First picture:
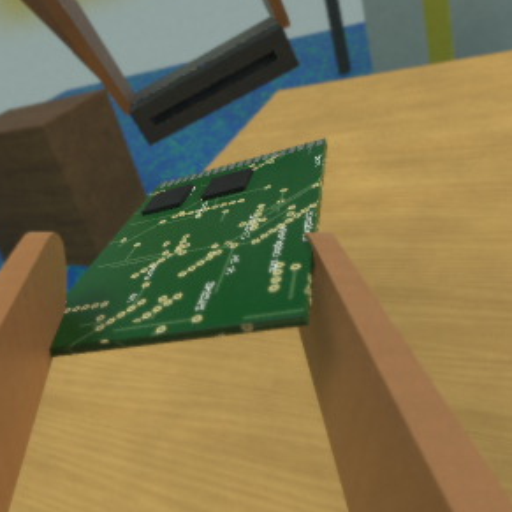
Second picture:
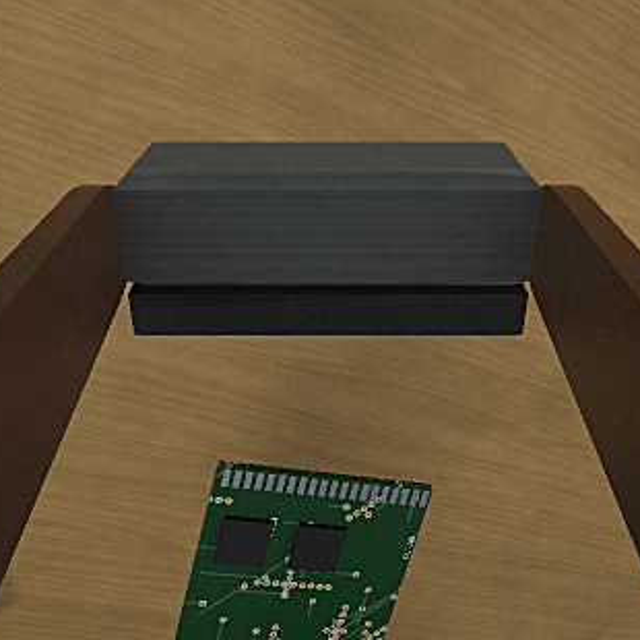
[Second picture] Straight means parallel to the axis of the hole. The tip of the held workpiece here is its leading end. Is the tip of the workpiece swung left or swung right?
It's swung right.
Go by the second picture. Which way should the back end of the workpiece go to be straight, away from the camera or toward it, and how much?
Away from the camera, 9.6 degrees.
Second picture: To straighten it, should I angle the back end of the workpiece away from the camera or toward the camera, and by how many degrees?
Away from the camera, 9.6 degrees
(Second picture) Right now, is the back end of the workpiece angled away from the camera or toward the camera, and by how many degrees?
Toward the camera, 9.6 degrees
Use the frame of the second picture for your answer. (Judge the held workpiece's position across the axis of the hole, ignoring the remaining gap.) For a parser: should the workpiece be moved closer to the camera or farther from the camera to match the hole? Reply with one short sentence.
It should be moved closer to the camera.
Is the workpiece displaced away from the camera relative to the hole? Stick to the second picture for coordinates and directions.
Yes
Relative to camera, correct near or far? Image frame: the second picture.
Near
